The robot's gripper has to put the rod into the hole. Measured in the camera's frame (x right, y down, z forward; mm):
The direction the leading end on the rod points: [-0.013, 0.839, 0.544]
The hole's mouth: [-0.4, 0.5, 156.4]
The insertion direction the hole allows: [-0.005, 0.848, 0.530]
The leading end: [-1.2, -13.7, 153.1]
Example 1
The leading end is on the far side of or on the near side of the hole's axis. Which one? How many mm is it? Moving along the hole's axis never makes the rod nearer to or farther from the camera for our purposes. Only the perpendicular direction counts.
4.8 mm to the far side
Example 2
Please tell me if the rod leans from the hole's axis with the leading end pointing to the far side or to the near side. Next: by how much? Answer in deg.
1° to the far side
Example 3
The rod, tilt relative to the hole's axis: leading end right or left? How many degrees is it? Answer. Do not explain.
0°
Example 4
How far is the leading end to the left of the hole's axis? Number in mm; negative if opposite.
0.8
